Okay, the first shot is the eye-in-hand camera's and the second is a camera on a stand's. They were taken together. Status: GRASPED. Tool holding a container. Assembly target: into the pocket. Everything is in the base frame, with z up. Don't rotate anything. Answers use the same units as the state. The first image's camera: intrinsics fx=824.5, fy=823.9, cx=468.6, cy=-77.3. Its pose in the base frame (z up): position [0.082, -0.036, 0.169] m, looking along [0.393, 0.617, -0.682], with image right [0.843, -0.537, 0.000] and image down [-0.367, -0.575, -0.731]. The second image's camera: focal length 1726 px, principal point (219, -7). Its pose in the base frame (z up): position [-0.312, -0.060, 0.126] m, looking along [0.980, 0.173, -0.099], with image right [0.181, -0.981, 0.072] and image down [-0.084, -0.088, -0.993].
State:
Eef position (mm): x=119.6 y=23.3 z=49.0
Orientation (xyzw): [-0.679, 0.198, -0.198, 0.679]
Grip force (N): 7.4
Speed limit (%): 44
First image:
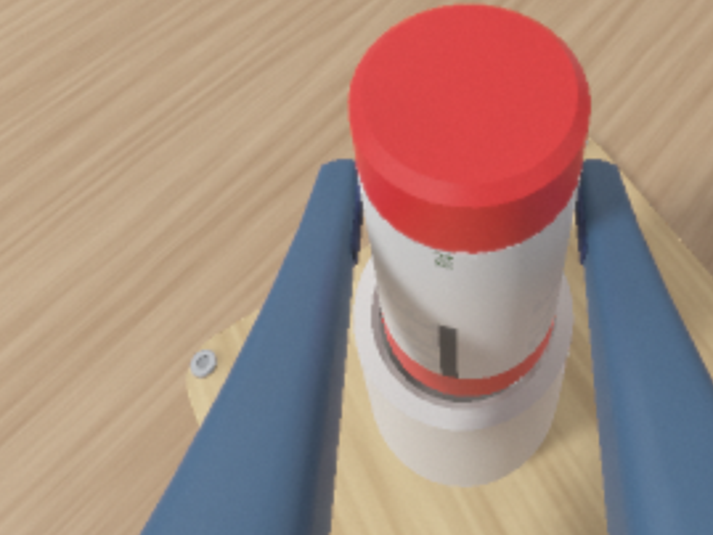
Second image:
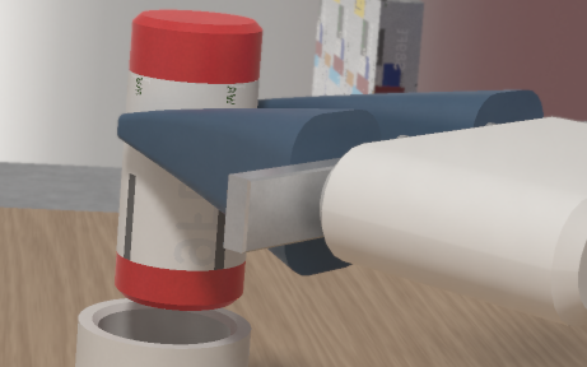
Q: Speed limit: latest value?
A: 44%
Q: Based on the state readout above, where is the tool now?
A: x=119.6 y=23.3 z=49.0
